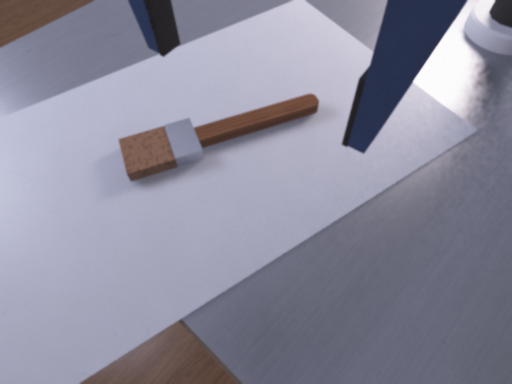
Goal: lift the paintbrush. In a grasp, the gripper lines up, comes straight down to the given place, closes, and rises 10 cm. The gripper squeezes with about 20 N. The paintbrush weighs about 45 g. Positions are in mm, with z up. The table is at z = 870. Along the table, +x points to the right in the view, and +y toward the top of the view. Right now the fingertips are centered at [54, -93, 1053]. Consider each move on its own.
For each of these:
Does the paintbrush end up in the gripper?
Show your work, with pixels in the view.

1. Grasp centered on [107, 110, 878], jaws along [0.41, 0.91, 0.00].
Open fingertips: [293, 110] and [319, 62]
Their height above the table: 8 mm
Way in: a finger hits the paintbrush at [289, 106].
Answer: No

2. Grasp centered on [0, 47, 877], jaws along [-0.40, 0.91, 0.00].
Open fingertips: [190, 104] and [217, 160]
Their height above the table: 7 mm
Way in: clear.
The fingers overlap it by 5 mm from their tips.
Width at the pads: 17 mm
Once gripped, the pads press on it head-on.
Weight: about 45 g
Center of mass: [204, 135], 0 mm horizontally from the middle of where it's gripped
The pads can hold that.
Answer: Yes

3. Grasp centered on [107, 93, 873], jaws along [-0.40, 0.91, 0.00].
Open fingertips: [290, 76] and [327, 125]
Their height above the table: 3 mm
Way in: clear.
The fingers overlap it by 9 mm from their tips.
Width at the pads: 17 mm
Once gripped, the pads press on it head-on.
Weight: about 45 g
Center of mass: [204, 135], 117 mm horizontally from the middle of where it's gripped
The pads can hold that.
Answer: Yes

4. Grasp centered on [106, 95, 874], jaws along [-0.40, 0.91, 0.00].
Open fingertips: [290, 74] and [326, 123]
Their height above the table: 4 mm
Way in: clear.
The fingers overlap it by 8 mm from their tips.
Width at the pads: 17 mm
Once gripped, the pads press on it head-on.
Weight: about 45 g
Center of mass: [204, 135], 117 mm horizontally from the middle of where it's gripped
The pads can hold that.
Answer: Yes

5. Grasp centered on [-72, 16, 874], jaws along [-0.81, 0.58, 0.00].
Open fingertips: [96, 140] and [156, 178]
Their height above the table: 4 mm
Way in: clear.
The fingers overlap it by 8 mm from their tips.
They meet a corner or a slope.
That's too steep for friction to hold.
Answer: No

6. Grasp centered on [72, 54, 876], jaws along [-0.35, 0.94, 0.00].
Open fingertips: [261, 99] and [292, 155]
Their height above the table: 6 mm
Way in: clear.
The fingers overlap it by 6 mm from their tips.
Width at the pads: 19 mm
Once gripped, the pads press on it about 5° from head-on.
Weight: about 45 g
Center of mass: [204, 135], 69 mm horizontally from the middle of where it's gripped
The pads can hold that.
Answer: Yes
